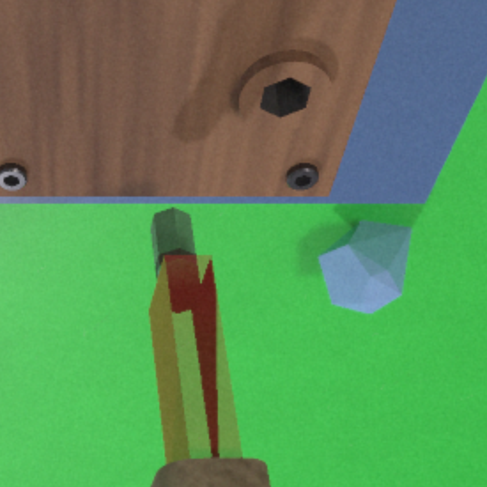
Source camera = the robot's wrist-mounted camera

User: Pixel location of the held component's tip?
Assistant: (169, 220)
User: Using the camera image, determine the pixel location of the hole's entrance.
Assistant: (285, 97)
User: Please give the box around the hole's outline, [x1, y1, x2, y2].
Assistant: [260, 78, 310, 116]
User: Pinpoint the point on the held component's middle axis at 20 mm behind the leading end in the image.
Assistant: (185, 336)
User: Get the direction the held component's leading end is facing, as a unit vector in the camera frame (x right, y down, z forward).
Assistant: [-0.06, -0.88, 0.48]
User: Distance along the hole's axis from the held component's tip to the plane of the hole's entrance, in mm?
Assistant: 7 mm
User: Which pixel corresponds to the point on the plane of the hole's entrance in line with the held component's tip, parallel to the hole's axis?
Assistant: (167, 182)
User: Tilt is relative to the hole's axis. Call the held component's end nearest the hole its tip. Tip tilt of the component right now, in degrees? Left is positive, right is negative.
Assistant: +3°
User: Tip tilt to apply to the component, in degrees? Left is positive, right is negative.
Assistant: -3°
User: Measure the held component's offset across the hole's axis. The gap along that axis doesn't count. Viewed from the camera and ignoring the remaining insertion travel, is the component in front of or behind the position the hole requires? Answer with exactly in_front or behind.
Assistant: behind
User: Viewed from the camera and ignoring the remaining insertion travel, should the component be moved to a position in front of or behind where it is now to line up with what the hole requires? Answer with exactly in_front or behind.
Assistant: in_front
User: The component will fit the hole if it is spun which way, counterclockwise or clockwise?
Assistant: counterclockwise
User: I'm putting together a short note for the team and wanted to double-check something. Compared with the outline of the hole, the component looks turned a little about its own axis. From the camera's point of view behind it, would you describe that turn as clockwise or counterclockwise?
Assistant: Clockwise
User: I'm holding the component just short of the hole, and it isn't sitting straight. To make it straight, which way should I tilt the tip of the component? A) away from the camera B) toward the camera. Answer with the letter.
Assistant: A
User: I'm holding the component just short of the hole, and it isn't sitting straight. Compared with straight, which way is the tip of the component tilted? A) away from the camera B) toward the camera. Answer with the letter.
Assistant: B
